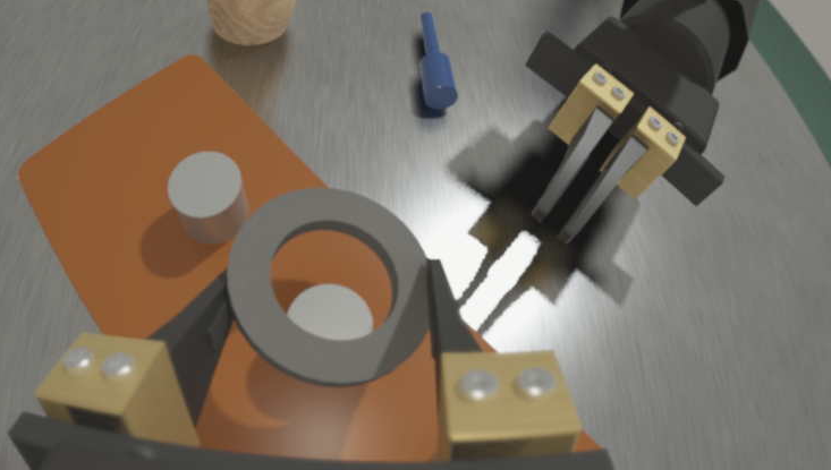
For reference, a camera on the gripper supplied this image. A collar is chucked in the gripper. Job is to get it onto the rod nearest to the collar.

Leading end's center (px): [331, 285]
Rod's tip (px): [329, 325]
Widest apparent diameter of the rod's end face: 87 px
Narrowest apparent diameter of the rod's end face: 83 px
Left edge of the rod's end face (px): [286, 321]
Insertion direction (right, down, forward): [-0.16, 0.48, 0.86]
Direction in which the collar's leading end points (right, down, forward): [-0.34, 0.54, 0.77]

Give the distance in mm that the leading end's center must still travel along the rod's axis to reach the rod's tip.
Can't tell exactly when looking along the axis: roughly 0 to 9 mm. A side view would settle it.
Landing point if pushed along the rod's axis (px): [330, 294]

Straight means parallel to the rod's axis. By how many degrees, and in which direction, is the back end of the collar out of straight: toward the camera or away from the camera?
5.7°, away from the camera

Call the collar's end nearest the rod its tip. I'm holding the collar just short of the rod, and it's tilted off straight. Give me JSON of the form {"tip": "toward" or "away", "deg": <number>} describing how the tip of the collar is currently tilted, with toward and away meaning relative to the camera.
{"tip": "toward", "deg": 5.7}

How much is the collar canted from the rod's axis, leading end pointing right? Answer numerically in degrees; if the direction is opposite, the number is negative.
-11.1

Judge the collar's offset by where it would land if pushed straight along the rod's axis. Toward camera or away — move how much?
7.8 mm toward the camera.
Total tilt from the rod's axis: 12.4°
